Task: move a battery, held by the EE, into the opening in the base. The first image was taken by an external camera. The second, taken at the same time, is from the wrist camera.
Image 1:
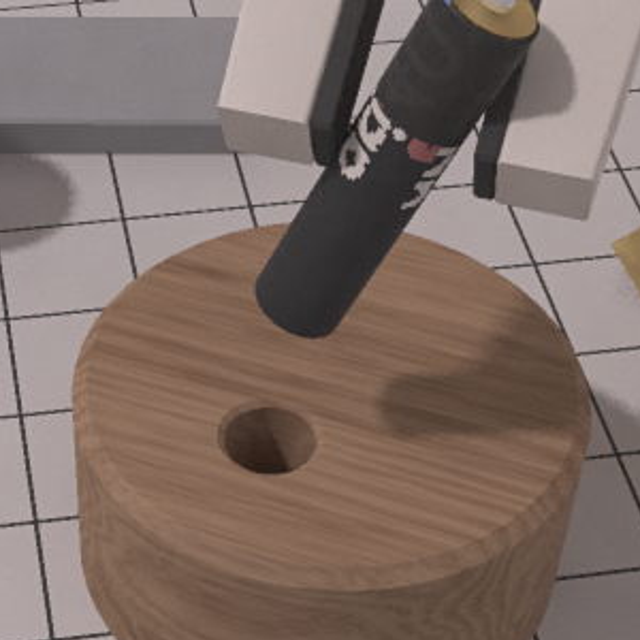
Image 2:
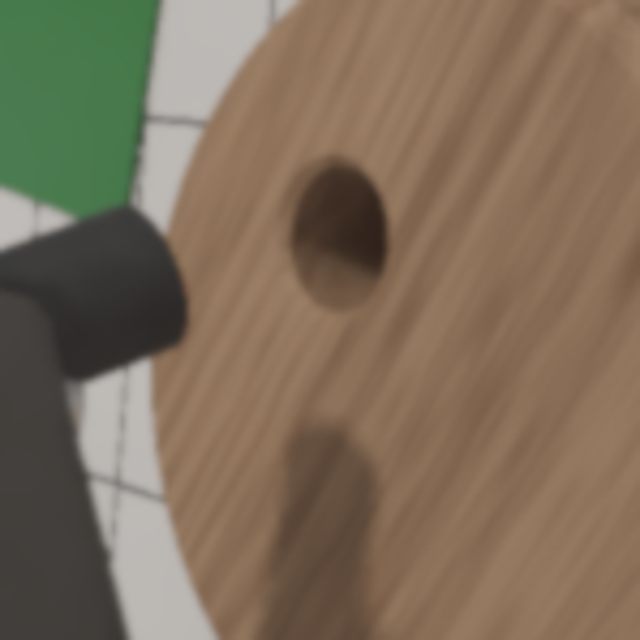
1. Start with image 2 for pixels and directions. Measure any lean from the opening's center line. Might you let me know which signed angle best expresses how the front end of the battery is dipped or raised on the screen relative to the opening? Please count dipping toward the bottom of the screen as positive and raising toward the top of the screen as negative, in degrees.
-20°
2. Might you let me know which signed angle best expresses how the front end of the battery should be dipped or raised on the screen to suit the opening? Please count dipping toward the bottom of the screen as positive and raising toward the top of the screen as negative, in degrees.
+20°
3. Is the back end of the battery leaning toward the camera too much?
No
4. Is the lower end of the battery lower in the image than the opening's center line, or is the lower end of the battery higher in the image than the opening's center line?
lower
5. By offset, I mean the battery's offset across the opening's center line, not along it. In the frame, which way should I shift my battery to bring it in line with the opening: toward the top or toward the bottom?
top
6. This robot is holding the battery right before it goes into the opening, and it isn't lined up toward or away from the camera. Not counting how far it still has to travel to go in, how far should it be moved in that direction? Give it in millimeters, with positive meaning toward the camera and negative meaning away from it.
-2.2 mm
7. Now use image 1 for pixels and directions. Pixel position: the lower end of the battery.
(296, 304)
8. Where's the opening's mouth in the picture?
(270, 436)
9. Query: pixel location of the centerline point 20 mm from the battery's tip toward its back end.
(377, 180)
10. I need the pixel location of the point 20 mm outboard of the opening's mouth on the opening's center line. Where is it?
(277, 310)
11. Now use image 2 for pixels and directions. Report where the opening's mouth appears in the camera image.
(331, 238)
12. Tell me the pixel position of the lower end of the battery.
(150, 274)
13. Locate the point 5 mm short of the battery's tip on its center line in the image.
(87, 299)
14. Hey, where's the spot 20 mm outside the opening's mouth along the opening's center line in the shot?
(113, 232)
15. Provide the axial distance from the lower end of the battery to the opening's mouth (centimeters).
1.83
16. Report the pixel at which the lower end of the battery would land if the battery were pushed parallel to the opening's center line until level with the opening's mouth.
(349, 277)
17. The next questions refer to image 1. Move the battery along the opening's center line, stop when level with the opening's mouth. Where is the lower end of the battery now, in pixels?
(288, 419)
